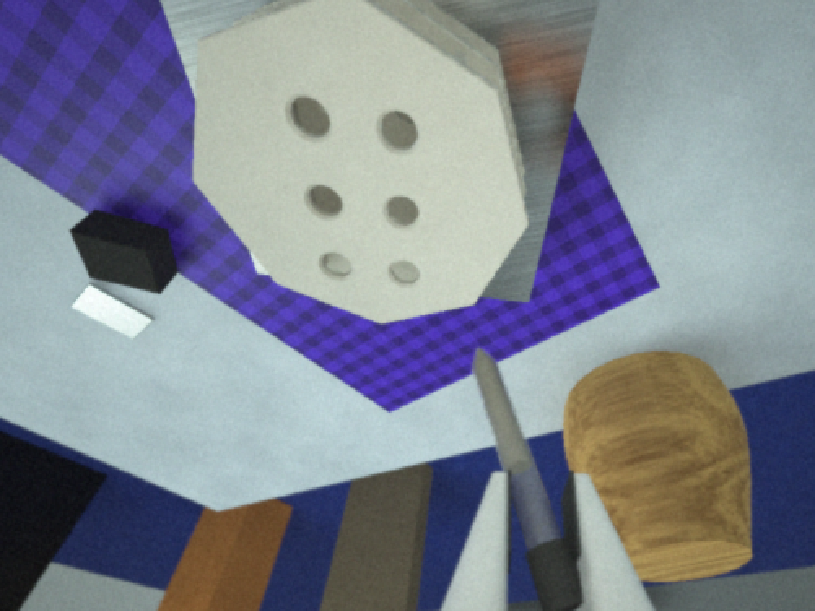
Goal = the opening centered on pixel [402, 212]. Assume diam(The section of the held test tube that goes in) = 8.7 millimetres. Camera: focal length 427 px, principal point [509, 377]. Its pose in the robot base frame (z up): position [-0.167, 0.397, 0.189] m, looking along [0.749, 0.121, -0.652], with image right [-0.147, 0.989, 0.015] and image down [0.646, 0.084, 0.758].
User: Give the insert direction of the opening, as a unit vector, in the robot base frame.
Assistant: [0.00, 0.00, -1.00]

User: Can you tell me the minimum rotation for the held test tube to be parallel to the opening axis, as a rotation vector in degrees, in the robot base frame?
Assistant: [16, 0, 0]

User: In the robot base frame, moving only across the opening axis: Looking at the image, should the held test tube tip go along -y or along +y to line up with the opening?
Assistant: -y

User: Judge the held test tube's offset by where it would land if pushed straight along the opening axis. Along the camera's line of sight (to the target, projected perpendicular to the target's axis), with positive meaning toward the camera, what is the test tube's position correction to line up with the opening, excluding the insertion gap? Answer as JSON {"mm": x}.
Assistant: {"mm": 30.3}

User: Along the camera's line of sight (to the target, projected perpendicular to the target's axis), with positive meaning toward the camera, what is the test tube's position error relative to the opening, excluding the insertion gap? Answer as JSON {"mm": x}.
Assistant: {"mm": -30.3}

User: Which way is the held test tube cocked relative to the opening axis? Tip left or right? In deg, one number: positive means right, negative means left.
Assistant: -16

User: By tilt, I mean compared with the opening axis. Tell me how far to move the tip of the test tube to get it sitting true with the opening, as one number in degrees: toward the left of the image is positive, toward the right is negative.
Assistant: -16°

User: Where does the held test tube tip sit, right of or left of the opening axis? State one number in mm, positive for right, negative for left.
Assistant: 29.0

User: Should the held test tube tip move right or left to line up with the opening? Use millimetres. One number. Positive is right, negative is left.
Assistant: -29.0

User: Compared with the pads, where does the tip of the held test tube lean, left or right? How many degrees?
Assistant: left, 17°

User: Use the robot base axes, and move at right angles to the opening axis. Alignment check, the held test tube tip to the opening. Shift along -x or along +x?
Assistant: -x

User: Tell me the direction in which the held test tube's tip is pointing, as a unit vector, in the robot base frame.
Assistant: [-0.01, -0.28, -0.96]
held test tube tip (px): [478, 349]
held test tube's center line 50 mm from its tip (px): [526, 488]
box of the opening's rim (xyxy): [386, 197, 418, 227]
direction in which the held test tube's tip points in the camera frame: [-0.29, -0.76, 0.59]
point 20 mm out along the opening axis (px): [391, 250]
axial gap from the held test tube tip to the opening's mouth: 21.6 mm
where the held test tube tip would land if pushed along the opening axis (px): [480, 306]
